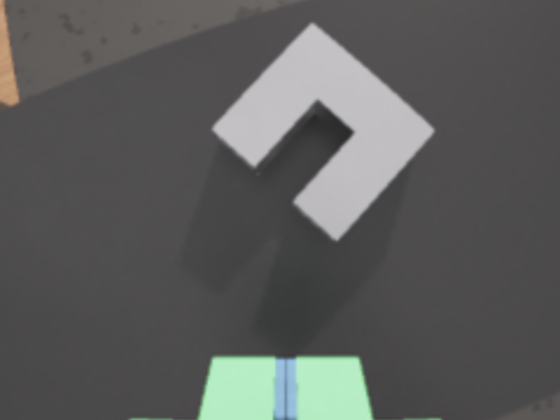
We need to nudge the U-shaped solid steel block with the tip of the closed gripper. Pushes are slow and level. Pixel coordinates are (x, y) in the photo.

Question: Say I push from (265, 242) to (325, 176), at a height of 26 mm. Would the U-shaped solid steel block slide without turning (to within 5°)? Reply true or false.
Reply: false
